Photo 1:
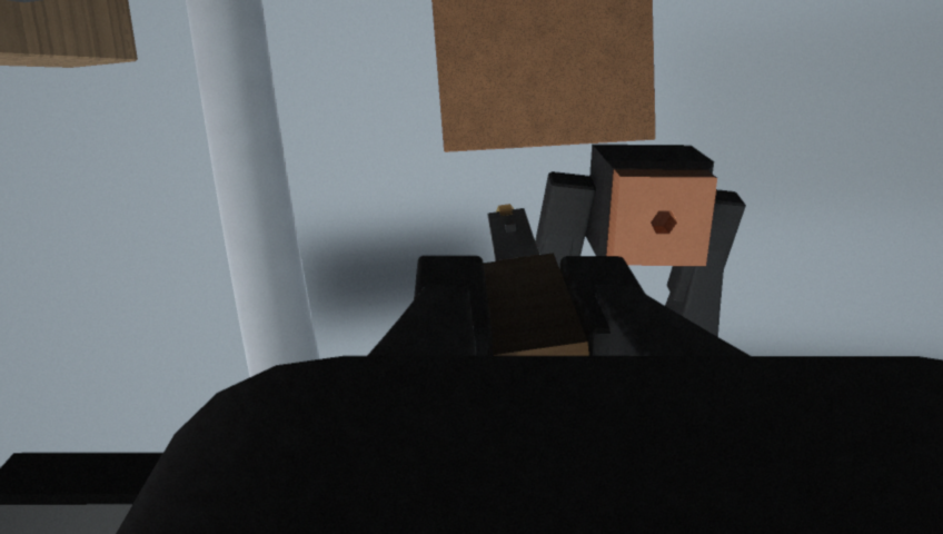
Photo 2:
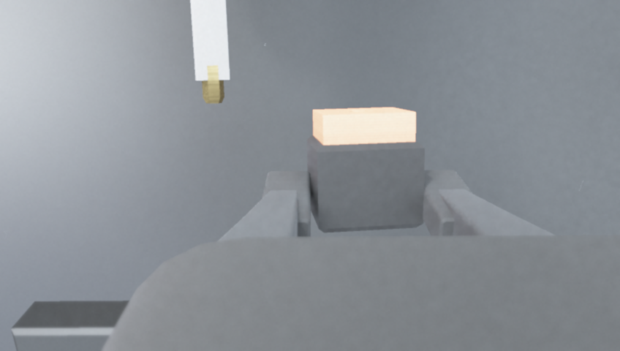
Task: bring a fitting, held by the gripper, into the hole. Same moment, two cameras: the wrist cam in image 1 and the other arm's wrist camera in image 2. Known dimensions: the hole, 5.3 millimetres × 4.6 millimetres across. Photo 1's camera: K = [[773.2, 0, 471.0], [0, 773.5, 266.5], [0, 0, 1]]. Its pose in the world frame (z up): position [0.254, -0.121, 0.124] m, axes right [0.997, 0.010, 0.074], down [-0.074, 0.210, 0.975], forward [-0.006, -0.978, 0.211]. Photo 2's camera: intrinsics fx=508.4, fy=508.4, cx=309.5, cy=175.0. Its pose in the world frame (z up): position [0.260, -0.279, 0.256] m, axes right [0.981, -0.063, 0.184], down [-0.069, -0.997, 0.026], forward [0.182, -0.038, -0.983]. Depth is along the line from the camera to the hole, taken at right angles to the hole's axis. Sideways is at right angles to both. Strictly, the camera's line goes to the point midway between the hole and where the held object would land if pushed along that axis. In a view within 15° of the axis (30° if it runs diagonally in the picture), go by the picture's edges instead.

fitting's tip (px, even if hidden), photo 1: [505, 212]
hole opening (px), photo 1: [664, 222]
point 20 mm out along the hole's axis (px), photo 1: [694, 258]
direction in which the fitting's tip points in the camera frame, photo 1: [-0.03, -0.36, 0.93]
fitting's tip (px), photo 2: [214, 103]
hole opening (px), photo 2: [360, 110]
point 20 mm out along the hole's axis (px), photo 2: [359, 14]
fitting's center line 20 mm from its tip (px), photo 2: [208, 5]
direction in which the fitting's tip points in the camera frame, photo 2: [0.03, 0.98, 0.19]
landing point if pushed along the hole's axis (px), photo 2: [214, 114]
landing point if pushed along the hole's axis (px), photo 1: [504, 208]
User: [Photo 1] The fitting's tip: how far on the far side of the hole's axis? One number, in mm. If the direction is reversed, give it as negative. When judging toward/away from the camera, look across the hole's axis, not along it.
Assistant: -18.6
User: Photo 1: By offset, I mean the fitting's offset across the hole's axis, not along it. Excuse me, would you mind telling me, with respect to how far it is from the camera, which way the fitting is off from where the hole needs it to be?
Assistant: Too near the camera
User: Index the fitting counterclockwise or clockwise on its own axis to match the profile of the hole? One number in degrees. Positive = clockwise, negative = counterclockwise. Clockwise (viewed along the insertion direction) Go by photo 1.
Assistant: 9
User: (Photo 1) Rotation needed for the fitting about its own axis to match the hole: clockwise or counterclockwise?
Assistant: clockwise
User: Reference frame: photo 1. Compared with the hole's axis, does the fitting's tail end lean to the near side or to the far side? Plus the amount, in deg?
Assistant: 0°
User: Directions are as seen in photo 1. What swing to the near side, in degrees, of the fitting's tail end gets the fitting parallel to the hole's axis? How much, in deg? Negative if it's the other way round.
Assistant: 0
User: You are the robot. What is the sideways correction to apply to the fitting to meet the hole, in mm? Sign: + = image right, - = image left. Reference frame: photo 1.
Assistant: +25.3 mm
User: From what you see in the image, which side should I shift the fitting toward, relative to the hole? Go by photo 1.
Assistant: The right
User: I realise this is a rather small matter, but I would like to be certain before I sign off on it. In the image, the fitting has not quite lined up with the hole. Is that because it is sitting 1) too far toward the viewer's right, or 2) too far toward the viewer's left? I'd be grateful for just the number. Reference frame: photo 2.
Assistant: 2
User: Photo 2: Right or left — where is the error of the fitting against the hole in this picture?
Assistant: Left
